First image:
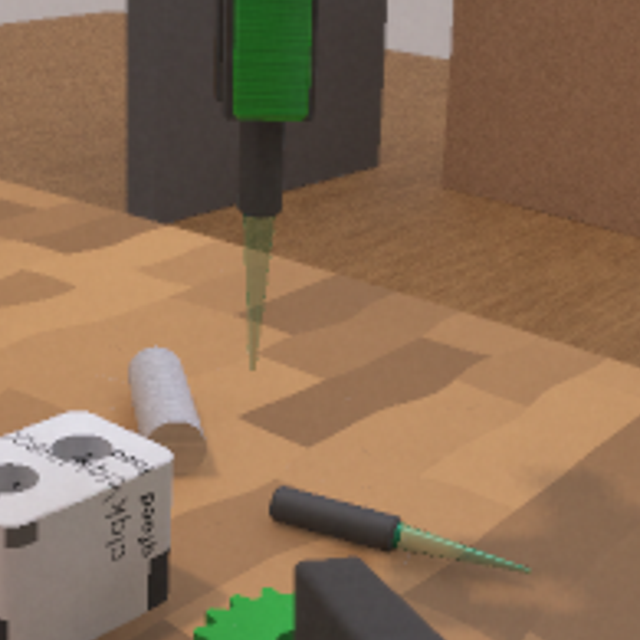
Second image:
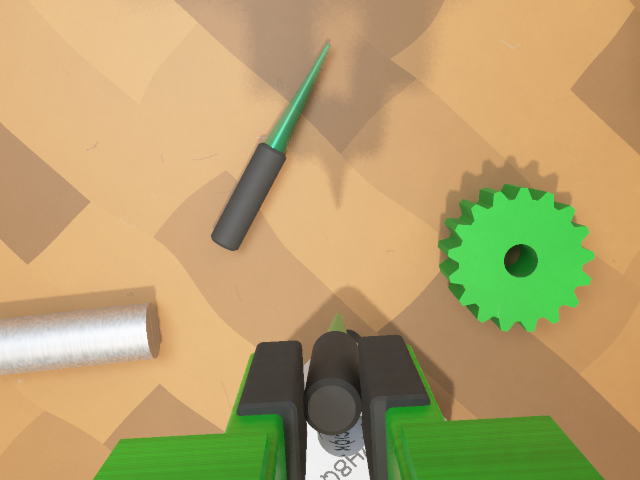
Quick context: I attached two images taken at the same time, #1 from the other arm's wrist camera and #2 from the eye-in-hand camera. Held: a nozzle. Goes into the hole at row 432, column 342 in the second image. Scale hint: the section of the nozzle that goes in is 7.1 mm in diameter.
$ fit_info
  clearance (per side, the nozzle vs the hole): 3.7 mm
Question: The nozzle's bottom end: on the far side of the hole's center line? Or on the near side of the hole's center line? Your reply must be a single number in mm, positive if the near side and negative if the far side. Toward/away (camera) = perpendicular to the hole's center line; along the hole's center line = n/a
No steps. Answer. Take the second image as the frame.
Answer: 39

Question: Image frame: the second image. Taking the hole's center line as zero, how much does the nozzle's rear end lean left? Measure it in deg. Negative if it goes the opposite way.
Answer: 2

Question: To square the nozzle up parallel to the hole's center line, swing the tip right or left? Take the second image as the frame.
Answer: left
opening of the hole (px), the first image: [82, 448]
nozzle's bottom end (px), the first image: [252, 370]
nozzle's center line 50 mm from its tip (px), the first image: [261, 152]
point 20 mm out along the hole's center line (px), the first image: [82, 368]
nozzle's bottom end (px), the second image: [338, 315]
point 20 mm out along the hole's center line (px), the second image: [343, 460]
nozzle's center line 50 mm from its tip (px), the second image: [334, 371]
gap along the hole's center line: 20 mm
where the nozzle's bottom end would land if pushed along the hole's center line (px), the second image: [337, 300]
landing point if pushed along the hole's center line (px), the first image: [247, 449]
